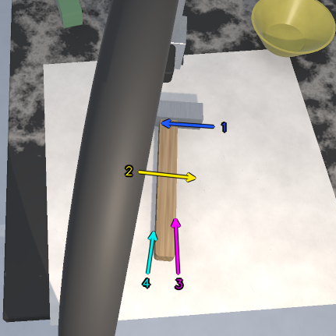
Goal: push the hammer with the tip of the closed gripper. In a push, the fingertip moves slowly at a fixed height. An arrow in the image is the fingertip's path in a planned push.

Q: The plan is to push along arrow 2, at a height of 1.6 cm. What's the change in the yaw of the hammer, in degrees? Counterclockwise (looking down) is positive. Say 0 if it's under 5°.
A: 33
